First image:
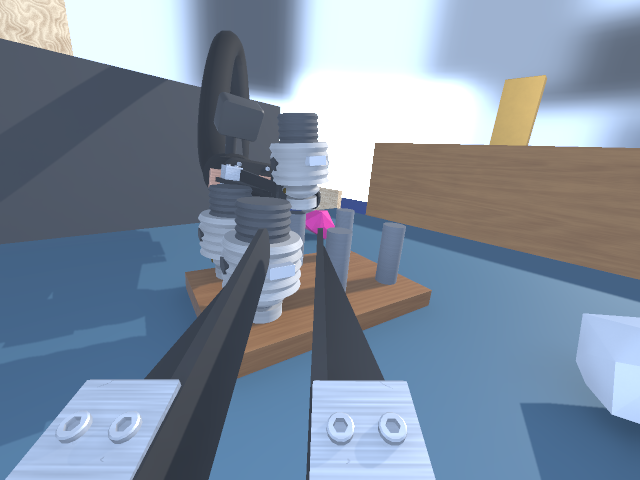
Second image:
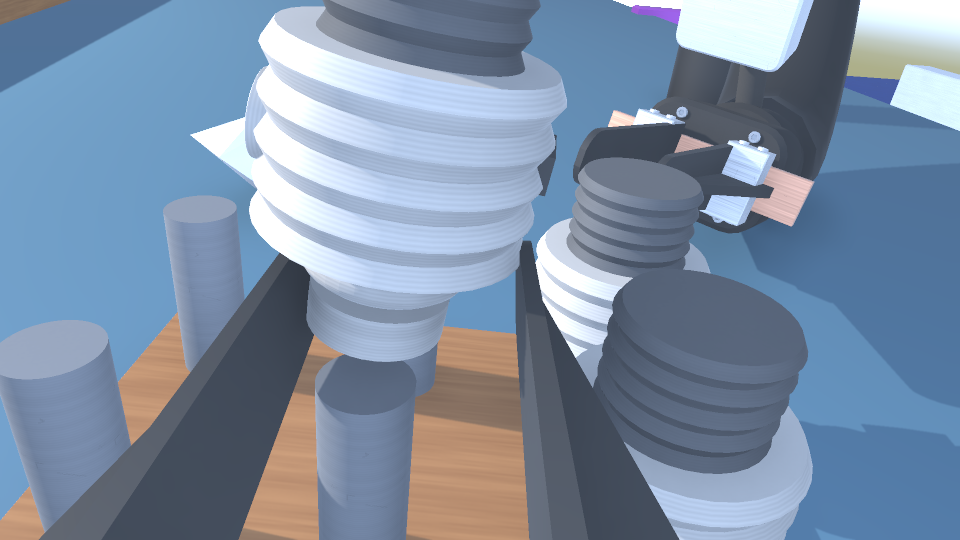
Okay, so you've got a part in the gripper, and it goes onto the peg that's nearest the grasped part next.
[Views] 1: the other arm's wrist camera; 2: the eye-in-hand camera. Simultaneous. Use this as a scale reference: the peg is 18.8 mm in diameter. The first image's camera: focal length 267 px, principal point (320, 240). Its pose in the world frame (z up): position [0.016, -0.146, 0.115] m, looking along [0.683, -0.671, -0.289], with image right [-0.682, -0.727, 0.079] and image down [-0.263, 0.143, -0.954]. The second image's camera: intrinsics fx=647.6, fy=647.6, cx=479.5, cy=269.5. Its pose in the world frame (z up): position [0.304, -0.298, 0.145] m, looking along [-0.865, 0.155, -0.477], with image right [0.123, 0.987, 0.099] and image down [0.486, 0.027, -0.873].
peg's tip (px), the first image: (296, 212)
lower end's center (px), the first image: (301, 206)
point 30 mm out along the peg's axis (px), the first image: (297, 179)
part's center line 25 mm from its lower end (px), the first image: (300, 177)
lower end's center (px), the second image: (375, 320)
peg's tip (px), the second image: (366, 381)
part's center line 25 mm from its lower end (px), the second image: (395, 204)
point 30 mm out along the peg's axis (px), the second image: (369, 237)
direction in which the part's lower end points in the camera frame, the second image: [-0.22, 0.86, 0.47]
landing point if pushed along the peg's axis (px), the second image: (374, 351)
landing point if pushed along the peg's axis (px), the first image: (301, 214)
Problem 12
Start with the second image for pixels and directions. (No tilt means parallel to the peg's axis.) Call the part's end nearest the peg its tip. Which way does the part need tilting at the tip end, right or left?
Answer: Right
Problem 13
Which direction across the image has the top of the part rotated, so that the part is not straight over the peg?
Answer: Right
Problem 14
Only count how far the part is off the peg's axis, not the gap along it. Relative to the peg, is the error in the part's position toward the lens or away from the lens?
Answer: Away from the lens
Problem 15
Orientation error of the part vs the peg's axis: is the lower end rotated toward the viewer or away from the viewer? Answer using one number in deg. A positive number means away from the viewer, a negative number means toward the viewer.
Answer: 1
